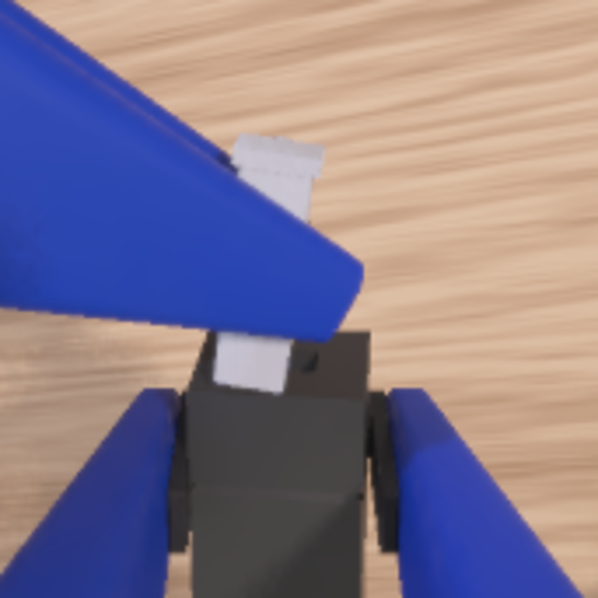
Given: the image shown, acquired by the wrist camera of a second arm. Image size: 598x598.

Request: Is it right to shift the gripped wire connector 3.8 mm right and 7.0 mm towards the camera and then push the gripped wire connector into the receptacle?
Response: No. That move goes the wrong way. Tilt the gripped wire connector's back end 7 degrees left, pivoting on its leading end. Move the gripped wire connector 3.8 mm right and 7.0 mm away from the camera. Then slide it straight in.
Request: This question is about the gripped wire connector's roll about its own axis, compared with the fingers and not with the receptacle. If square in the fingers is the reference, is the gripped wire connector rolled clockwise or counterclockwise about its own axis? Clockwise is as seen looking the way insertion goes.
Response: Clockwise
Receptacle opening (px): (282, 359)
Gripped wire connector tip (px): (250, 379)
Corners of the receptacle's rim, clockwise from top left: (250, 347), (319, 351), (315, 372), (244, 368)
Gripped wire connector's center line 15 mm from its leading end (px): (265, 258)
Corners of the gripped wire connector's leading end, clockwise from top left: (219, 364), (286, 375), (282, 395), (212, 383)
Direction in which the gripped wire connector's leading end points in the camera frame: [-0.12, 0.95, 0.29]
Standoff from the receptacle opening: 1.2 mm
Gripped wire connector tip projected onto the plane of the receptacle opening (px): (250, 389)
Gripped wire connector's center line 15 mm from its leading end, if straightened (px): (248, 258)
